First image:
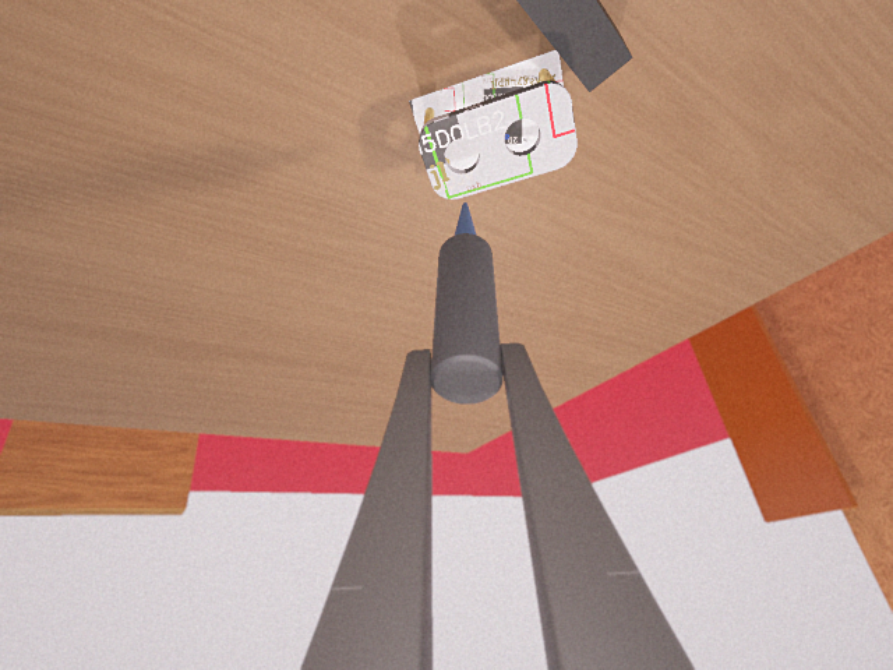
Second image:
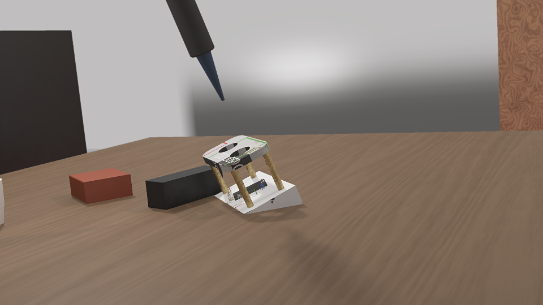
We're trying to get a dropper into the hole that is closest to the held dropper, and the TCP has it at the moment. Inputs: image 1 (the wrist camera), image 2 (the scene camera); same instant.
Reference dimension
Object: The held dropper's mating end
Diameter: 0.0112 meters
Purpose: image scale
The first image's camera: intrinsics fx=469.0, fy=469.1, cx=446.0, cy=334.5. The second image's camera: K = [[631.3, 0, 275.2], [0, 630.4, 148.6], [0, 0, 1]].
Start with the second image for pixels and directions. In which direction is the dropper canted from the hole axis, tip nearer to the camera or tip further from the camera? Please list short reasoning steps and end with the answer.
If it were straight, the dropper would be seen about 81° from end-on
It's seen about 79° from end-on
Its rear end leans 81 - 79 = 2° nearer to the camera, so its tip points further from the camera
Answer: further
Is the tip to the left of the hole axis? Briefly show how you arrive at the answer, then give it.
Tip at x=223, y=100, hole at x=239, y=151
Gap along the axis ≈ 39.6 mm
Pushed straight in, it lands at x=245, y=149
Its miss has a component of 6.3 px to the right
Scale that way ≈ 1.37 px/mm
Offset = 6.3 / 1.37 = 4.6 mm
Answer: no
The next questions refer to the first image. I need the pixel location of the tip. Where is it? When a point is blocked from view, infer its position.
x=465, y=205
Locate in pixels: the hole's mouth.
x=462, y=156
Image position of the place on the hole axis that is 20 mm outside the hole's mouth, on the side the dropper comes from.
x=463, y=174
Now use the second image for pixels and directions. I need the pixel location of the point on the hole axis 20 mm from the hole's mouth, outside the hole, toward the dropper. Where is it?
x=228, y=127
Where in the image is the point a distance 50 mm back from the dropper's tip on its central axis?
x=195, y=34
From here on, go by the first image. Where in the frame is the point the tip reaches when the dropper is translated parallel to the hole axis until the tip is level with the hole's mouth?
x=462, y=166
